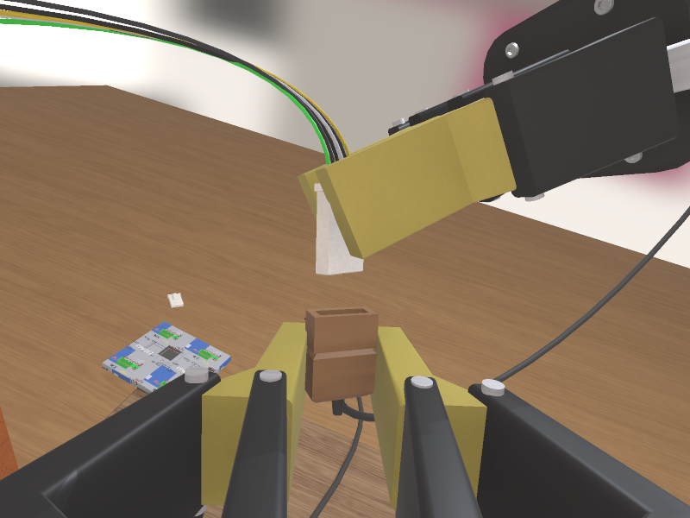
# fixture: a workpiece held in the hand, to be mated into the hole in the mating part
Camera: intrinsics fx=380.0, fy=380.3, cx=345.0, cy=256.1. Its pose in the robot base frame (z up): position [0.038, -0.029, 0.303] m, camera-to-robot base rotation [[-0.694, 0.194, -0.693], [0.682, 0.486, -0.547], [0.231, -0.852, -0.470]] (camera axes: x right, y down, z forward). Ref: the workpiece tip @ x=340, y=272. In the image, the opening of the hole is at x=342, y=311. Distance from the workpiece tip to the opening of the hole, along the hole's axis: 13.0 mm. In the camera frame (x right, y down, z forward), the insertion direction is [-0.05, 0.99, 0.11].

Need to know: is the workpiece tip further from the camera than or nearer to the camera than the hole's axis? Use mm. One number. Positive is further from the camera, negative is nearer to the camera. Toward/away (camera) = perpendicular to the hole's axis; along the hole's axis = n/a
-7.9
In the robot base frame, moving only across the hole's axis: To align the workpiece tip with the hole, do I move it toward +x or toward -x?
-x
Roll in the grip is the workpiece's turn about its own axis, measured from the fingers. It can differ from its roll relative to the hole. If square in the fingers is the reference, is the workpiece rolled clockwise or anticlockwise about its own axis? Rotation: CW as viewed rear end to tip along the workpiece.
Anticlockwise
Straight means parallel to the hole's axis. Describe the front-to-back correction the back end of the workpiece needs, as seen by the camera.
Leaning toward the camera
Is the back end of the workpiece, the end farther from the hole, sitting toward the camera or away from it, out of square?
Away from it
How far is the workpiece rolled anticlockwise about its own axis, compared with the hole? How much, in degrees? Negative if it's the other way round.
29
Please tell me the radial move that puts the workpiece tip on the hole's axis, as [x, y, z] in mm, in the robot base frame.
[-6.3, -4.0, -2.8]
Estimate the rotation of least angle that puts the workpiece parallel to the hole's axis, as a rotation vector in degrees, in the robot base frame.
[-2, 1, 0]
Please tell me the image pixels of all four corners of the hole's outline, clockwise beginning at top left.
x=314, y=310, x=362, y=308, x=369, y=312, x=320, y=315
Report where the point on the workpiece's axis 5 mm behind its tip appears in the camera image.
x=340, y=254
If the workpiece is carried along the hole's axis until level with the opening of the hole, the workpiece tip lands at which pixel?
x=338, y=318
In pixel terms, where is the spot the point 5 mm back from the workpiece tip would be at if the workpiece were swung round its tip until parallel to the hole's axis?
x=341, y=254
